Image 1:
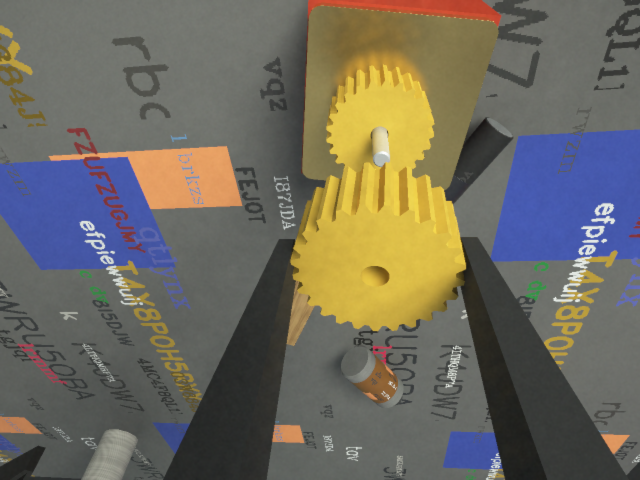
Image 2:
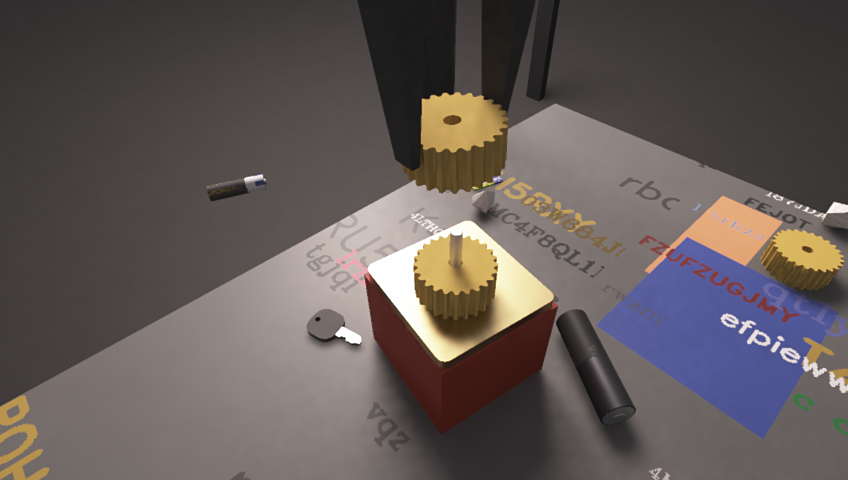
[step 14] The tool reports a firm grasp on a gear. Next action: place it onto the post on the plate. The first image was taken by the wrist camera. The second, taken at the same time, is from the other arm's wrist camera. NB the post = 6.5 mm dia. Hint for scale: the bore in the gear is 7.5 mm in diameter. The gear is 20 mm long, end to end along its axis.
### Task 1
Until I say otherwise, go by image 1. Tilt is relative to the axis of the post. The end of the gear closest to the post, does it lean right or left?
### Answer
It leans right.
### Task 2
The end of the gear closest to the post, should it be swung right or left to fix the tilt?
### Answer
It should be swung left.
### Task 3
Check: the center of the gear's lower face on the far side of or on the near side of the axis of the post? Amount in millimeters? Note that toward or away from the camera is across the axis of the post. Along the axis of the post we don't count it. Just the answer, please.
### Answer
Near side, 0.5 mm
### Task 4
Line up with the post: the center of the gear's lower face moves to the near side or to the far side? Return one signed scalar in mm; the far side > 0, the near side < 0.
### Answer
+0.5
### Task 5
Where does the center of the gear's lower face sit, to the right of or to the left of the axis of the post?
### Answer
Left
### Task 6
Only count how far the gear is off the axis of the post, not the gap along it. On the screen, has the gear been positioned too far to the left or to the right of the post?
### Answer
It has been positioned too far to the left.
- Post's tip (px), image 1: (381, 160)
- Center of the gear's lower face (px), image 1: (377, 229)
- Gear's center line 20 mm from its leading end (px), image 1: (375, 276)
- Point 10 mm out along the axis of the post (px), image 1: (382, 173)
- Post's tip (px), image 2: (456, 231)
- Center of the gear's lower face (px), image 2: (453, 160)
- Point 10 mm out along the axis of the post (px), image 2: (457, 216)
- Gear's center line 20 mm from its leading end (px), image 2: (452, 120)
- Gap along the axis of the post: 43.0 mm
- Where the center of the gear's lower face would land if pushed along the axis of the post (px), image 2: (451, 234)
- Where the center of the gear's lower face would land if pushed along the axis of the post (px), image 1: (373, 159)
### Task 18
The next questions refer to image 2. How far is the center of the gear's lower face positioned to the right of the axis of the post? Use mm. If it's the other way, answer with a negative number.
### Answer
-2.3
